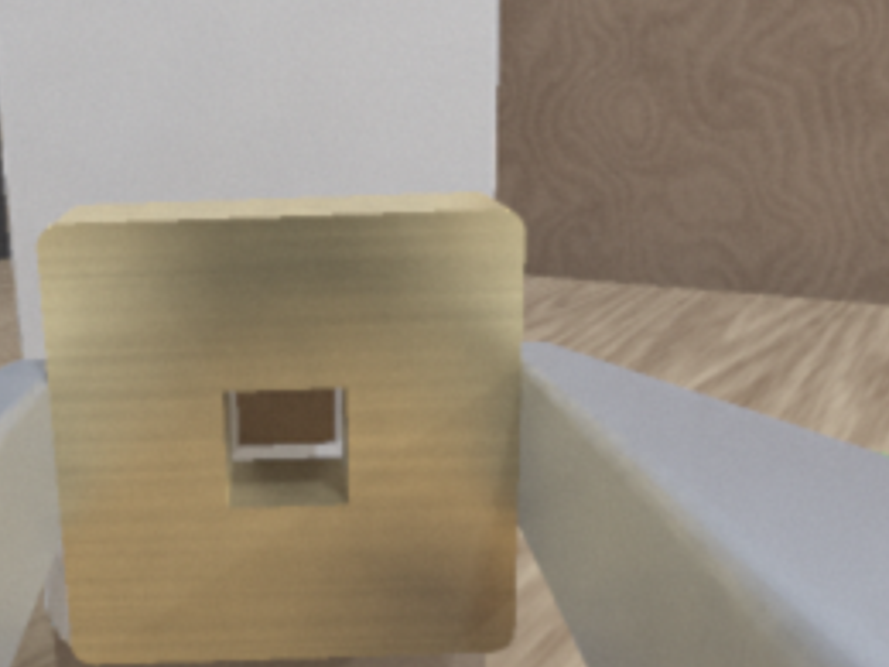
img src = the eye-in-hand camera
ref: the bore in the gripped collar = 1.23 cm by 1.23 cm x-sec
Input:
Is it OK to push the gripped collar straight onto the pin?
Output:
Yes. It's lined up and straight, so push it straight on.
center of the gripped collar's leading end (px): (285, 406)
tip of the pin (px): (286, 397)
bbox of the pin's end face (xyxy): [234, 347, 337, 446]
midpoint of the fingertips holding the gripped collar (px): (285, 420)
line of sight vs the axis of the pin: 16 deg
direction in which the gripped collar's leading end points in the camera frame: [0.00, -0.27, 0.96]
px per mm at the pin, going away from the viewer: 8.3
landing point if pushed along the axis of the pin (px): (285, 395)
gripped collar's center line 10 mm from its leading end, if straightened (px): (286, 434)
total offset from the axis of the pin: 0 mm
